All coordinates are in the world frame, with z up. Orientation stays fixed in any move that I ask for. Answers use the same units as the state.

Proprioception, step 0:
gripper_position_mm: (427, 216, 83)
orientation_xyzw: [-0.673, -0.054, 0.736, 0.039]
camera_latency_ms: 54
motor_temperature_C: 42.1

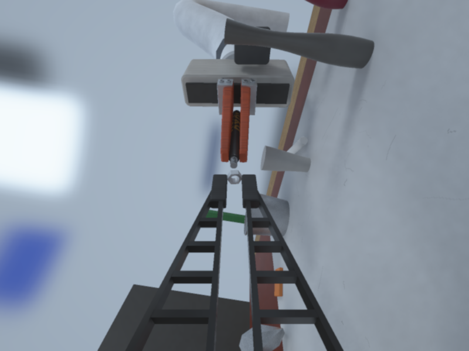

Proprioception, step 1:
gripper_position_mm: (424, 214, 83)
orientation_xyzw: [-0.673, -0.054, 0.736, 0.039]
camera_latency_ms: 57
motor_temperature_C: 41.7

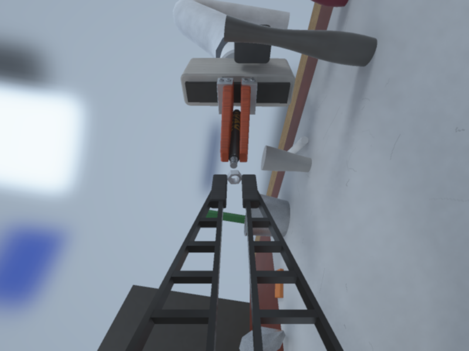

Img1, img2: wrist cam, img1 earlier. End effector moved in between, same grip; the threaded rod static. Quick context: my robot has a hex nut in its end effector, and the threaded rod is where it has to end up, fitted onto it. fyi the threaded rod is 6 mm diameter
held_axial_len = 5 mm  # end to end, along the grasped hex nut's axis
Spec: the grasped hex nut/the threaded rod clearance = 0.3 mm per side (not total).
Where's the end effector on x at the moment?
424
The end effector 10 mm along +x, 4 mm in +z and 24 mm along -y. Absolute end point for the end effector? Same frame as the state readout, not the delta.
(434, 190, 87)
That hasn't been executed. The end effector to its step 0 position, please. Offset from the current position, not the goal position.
(3, 2, 0)
